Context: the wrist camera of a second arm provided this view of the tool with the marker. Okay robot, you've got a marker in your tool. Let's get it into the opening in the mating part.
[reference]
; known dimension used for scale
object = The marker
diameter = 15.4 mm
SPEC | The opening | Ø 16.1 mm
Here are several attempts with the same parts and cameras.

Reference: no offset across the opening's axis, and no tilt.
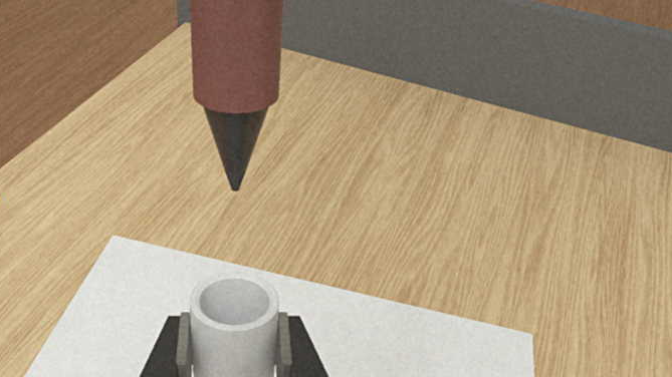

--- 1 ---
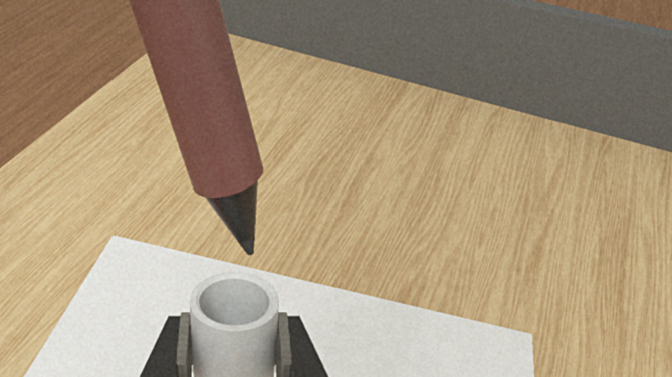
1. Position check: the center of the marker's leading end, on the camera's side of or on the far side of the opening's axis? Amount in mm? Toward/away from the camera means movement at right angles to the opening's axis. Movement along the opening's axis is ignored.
far side, 6.6 mm
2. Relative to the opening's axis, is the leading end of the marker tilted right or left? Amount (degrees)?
right, 15°
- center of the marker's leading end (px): [250, 253]
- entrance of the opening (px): [234, 298]
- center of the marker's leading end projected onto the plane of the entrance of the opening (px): [249, 279]
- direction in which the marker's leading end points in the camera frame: [0.25, 0.78, 0.57]
